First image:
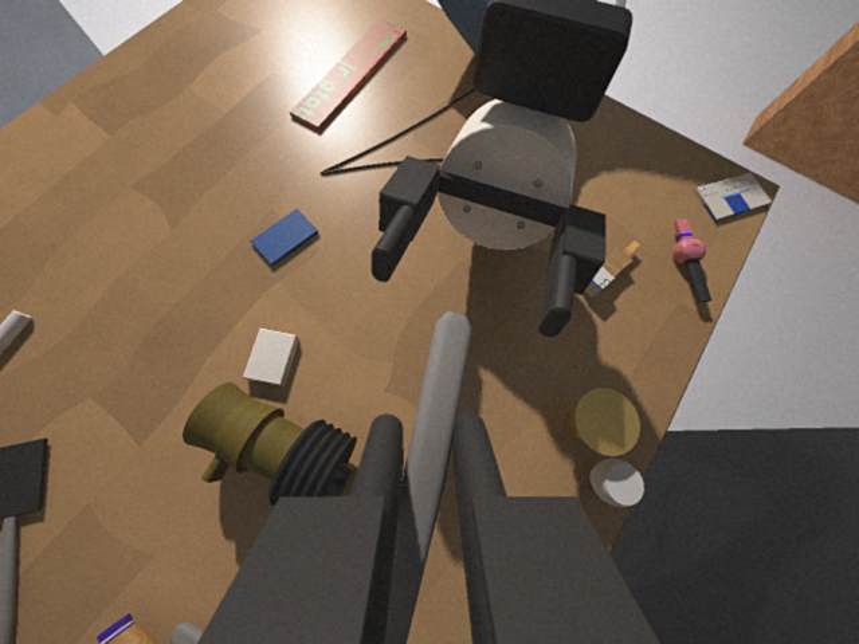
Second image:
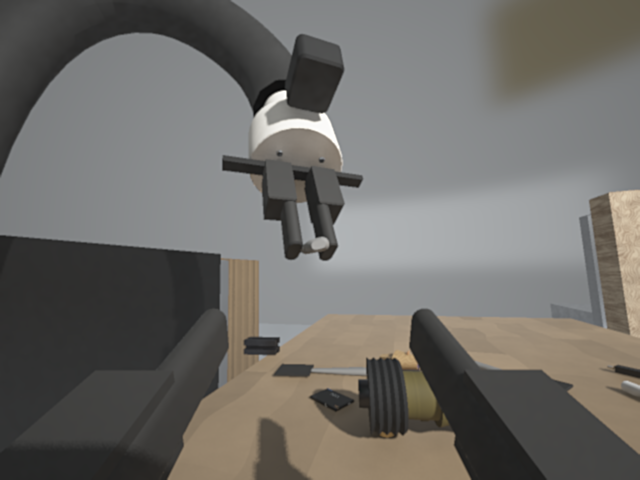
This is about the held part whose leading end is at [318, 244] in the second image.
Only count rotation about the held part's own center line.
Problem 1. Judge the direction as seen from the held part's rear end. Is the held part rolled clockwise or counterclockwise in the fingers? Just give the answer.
Clockwise
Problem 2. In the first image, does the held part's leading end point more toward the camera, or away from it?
Away
